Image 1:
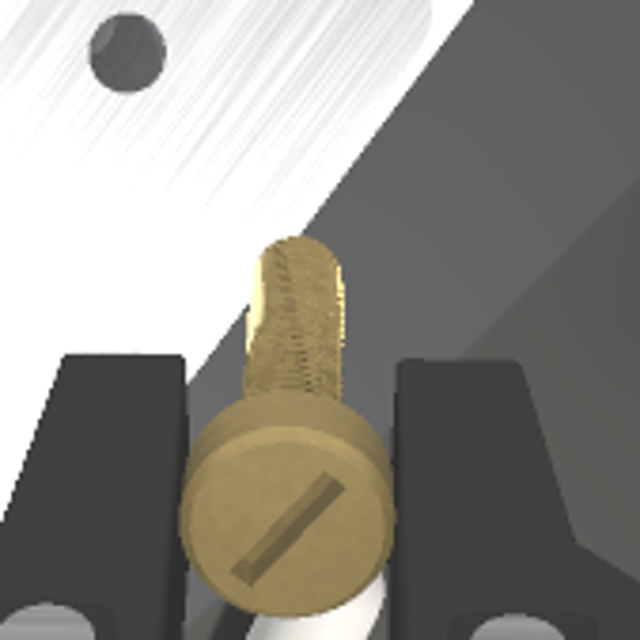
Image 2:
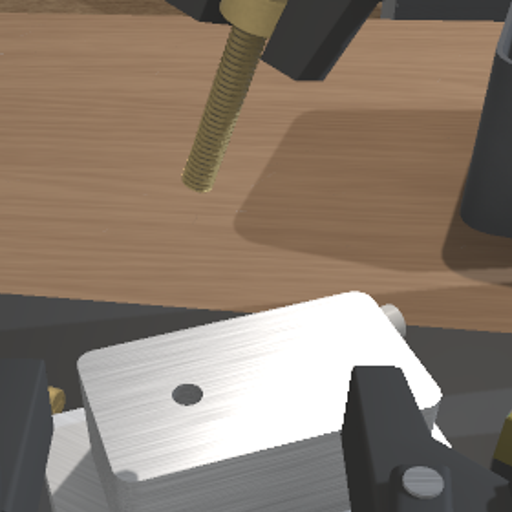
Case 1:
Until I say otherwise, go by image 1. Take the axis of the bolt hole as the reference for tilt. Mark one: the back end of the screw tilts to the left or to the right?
left

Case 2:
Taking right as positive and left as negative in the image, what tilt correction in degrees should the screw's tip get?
-16°

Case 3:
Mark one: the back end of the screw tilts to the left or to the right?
left

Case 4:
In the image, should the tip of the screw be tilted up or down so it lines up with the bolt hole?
down

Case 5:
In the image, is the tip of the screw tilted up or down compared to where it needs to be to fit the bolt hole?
up

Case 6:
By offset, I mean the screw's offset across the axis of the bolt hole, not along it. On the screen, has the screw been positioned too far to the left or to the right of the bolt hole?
It has been positioned too far to the right.

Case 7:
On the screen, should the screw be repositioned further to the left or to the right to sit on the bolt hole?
It should be repositioned further to the left.

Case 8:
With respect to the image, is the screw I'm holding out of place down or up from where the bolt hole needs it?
down

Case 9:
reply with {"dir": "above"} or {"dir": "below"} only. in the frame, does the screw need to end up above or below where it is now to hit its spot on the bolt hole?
{"dir": "above"}

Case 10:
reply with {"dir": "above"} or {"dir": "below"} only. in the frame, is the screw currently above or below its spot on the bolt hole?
{"dir": "below"}
